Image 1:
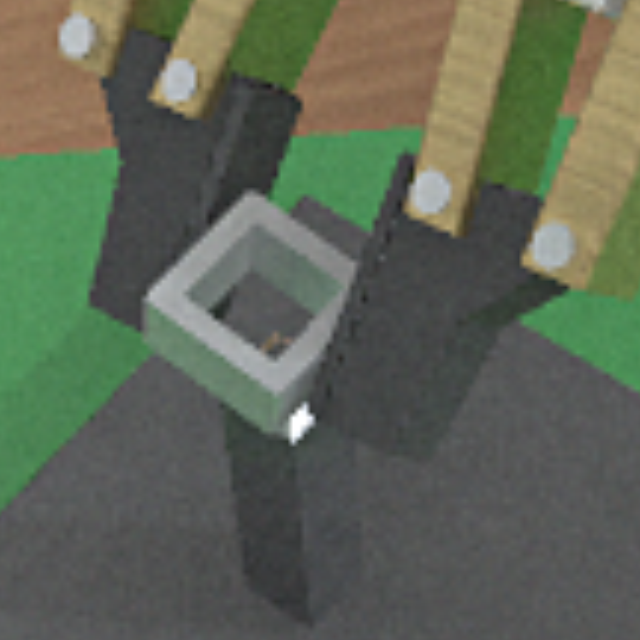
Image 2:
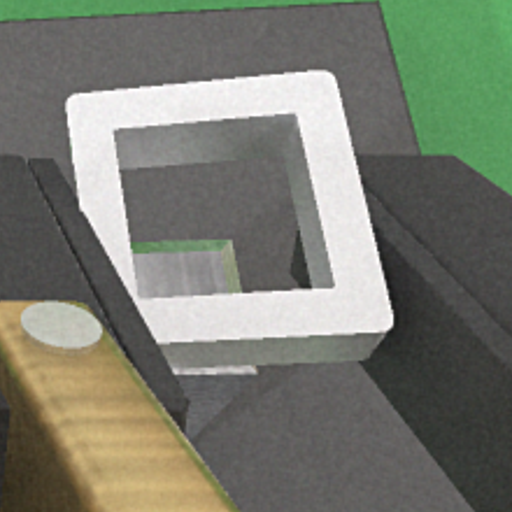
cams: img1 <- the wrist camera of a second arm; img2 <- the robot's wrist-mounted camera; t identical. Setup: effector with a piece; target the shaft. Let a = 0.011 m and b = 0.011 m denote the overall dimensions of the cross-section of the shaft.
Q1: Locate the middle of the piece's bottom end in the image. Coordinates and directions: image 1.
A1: x=260, y=336

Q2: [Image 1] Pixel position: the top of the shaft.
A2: x=284, y=378

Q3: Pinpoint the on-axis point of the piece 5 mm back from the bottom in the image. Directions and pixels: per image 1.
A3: x=262, y=311

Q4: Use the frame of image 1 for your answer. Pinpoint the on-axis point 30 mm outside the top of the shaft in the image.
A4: x=268, y=210

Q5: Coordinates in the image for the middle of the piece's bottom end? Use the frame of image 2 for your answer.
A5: x=211, y=241

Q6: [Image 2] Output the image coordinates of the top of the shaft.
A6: x=176, y=301

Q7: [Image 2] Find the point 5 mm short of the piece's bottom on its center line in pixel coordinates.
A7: x=215, y=221

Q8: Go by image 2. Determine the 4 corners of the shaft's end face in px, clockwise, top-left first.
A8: x=117, y=254, x=220, y=251, x=239, y=351, x=132, y=353

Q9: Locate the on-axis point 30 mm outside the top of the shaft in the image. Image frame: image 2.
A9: x=261, y=168

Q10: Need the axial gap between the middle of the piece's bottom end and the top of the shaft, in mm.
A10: 9.4 mm

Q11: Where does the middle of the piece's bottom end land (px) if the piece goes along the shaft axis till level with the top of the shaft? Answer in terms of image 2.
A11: x=189, y=277

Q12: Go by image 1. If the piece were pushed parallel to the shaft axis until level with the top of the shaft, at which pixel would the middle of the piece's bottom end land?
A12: x=265, y=384

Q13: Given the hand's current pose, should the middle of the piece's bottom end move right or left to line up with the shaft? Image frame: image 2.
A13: left

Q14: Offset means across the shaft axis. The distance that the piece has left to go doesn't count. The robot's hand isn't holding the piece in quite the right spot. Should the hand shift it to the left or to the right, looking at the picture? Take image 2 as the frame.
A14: It should shift it to the left.

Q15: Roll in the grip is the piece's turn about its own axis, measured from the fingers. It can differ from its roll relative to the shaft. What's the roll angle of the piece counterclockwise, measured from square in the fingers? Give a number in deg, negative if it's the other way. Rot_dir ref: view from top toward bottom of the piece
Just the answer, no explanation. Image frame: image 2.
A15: -1

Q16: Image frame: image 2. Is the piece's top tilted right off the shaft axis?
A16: no

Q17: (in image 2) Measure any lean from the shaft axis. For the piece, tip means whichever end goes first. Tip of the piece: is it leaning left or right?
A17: Right.

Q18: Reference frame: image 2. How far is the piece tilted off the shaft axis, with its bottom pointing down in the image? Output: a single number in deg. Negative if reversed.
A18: -1

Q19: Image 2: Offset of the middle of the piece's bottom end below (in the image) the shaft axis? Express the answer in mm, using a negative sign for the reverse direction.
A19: -1.9

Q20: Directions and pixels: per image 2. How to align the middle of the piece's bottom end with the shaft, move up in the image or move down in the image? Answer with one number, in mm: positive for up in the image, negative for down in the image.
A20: -1.9

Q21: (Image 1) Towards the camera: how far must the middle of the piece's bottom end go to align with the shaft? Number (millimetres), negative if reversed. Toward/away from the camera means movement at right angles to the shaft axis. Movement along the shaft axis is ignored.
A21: -0.6
